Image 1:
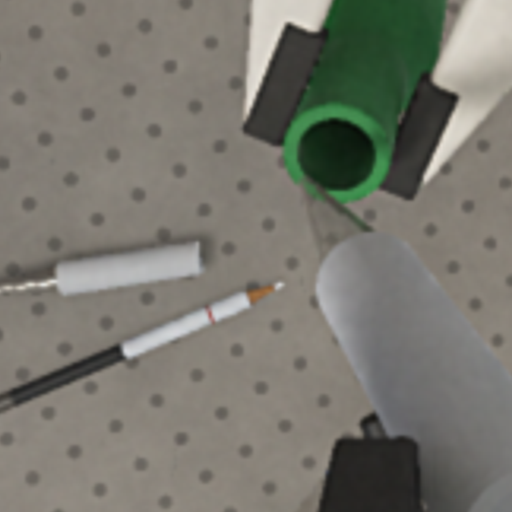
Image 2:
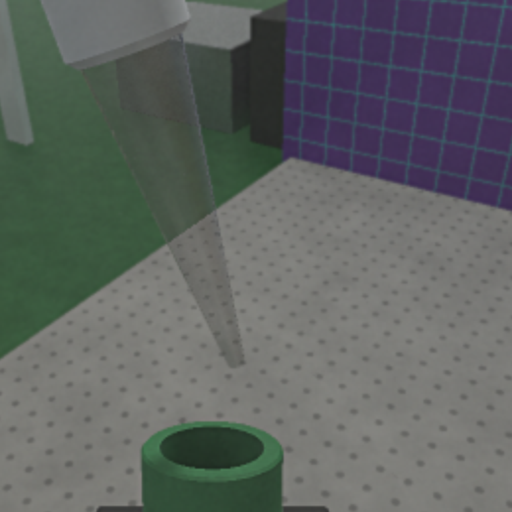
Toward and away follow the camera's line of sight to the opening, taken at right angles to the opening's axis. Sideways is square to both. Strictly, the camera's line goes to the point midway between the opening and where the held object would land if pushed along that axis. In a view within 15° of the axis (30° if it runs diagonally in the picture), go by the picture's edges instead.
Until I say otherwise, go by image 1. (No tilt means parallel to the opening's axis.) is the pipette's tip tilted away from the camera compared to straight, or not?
yes

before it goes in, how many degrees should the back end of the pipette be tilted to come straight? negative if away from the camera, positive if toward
-12°

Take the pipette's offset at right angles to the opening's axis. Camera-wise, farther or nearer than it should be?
Farther

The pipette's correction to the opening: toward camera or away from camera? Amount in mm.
Toward camera, 1.7 mm.

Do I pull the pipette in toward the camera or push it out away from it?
Pull it in toward the camera, 1.7 mm.

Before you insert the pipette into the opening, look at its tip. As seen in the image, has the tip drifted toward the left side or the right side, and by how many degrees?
The left side, 18 degrees

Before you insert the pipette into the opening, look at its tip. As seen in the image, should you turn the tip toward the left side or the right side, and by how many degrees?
The right side, 18 degrees

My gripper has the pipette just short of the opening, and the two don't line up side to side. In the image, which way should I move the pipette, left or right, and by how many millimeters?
Right, 3.5 mm

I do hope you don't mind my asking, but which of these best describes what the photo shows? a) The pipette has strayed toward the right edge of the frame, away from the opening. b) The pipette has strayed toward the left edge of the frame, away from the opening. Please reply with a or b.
b

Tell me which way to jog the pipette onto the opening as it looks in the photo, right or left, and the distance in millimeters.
Right, 3.5 millimeters
